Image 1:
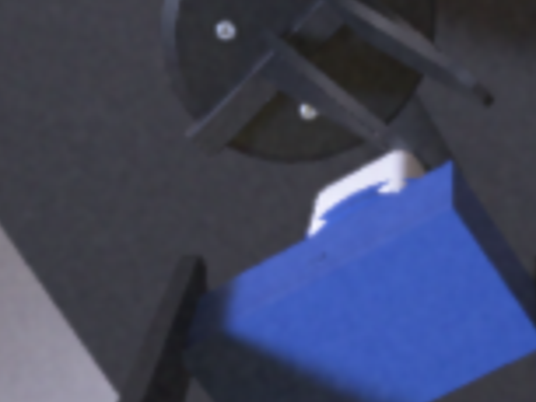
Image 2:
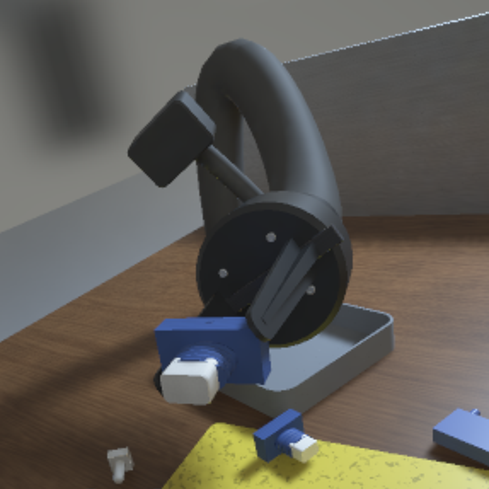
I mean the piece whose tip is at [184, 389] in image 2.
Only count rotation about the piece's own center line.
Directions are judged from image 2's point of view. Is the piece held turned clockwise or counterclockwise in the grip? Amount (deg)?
32° clockwise
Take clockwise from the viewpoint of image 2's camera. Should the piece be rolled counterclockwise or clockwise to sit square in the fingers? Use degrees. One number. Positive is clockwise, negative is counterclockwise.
-32
